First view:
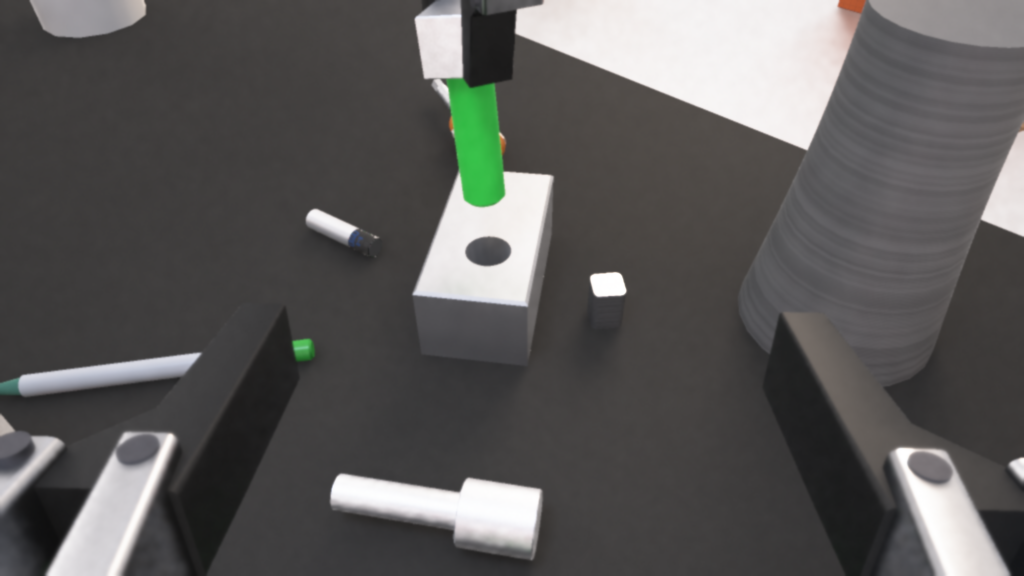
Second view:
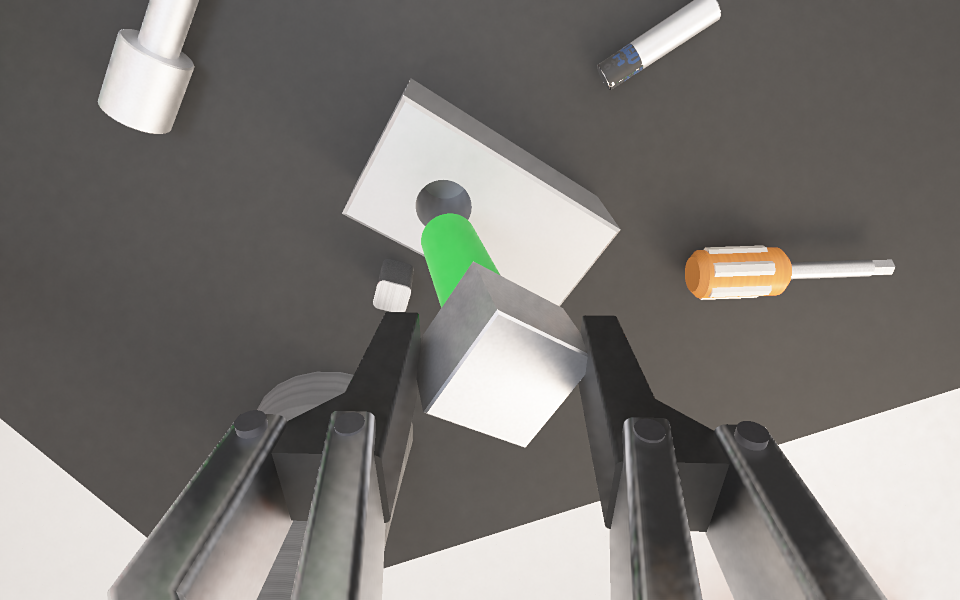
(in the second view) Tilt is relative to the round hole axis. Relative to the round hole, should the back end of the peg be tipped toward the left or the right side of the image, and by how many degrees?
Toward the left side, 10 degrees
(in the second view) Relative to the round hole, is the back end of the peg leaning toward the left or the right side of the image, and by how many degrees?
Toward the right side, 10 degrees
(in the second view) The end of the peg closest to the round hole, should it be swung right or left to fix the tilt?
It should be swung right.
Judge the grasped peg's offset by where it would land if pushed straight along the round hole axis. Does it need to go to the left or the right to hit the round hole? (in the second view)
left
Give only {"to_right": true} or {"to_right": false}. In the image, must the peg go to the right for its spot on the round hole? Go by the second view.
{"to_right": false}
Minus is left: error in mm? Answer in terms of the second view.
1.4 mm
